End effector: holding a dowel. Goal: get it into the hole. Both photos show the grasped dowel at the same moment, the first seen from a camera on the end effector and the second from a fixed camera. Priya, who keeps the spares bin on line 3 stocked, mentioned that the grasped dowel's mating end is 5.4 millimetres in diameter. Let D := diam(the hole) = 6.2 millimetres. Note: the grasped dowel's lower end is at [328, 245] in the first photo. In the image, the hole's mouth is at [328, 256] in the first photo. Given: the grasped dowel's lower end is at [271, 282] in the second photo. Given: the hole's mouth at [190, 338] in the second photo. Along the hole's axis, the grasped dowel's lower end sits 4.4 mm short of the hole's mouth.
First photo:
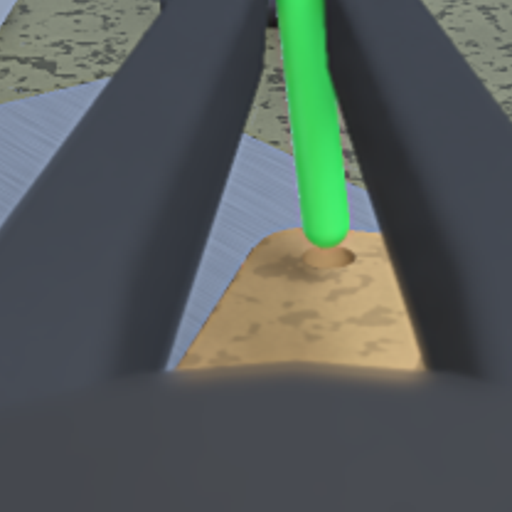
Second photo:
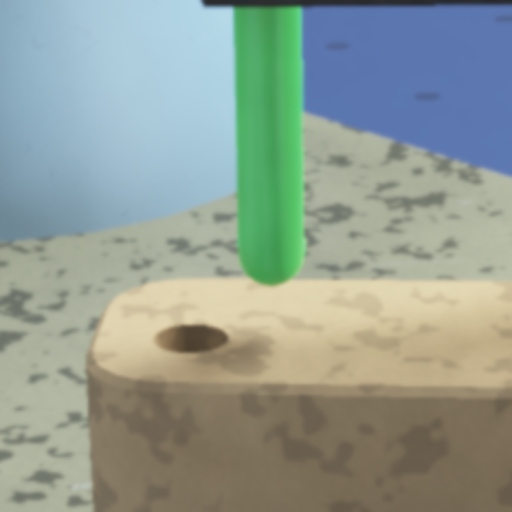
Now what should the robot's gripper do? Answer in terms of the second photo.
Swing the dowel's upper end 6 degrees further from the camera, pivoting on its tip. Move the dowel 7 mm to the left and 1 mm nearer to the camera. Then slide it straight in.
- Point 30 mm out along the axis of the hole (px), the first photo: [328, 2]
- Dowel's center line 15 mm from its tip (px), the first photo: [313, 115]
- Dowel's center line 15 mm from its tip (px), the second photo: [268, 113]
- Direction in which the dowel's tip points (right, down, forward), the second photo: [0.04, 0.93, 0.37]
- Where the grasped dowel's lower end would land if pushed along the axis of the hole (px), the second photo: [273, 332]
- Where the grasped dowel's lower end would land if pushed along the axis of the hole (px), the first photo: [328, 283]
